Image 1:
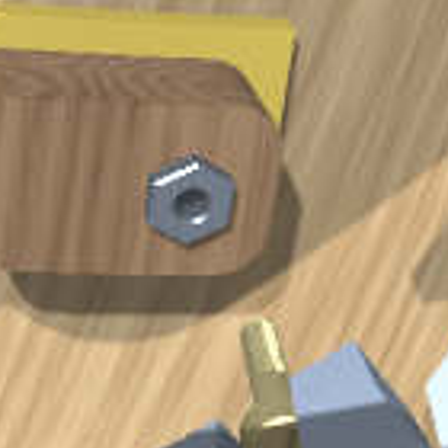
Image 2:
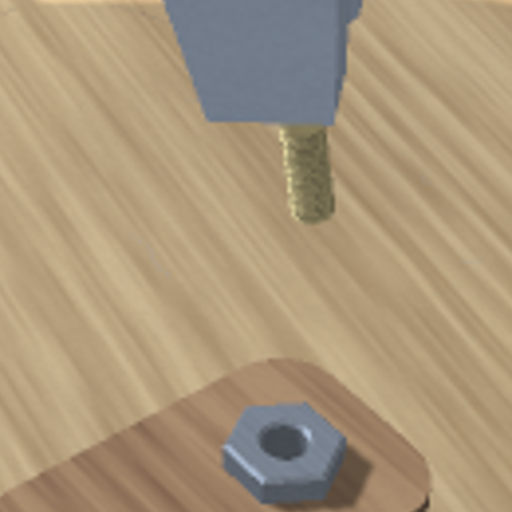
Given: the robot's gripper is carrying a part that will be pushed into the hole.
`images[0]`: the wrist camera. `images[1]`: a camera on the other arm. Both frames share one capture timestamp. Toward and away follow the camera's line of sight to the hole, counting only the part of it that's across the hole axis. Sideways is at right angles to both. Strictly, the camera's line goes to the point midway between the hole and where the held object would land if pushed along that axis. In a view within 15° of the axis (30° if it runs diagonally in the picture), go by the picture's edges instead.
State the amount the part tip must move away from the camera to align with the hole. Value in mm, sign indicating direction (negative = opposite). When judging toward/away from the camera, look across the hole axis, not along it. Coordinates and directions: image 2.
-1
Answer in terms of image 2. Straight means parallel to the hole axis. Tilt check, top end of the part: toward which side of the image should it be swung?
Right
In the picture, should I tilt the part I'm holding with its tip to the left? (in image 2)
Yes
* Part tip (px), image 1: [258, 332]
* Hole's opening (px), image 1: [192, 206]
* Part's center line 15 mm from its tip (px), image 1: [277, 412]
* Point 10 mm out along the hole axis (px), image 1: [209, 246]
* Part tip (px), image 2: [313, 210]
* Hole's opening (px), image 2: [285, 440]
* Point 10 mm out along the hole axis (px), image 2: [290, 364]
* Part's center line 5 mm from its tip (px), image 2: [307, 168]
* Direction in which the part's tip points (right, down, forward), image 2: [0.16, 0.76, 0.63]
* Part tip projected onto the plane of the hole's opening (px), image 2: [296, 434]
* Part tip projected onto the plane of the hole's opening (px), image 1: [202, 206]
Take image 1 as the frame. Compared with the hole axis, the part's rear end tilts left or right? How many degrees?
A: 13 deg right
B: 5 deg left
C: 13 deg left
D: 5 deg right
B
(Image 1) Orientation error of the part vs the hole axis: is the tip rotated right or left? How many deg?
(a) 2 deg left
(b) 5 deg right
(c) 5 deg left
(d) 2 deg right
b
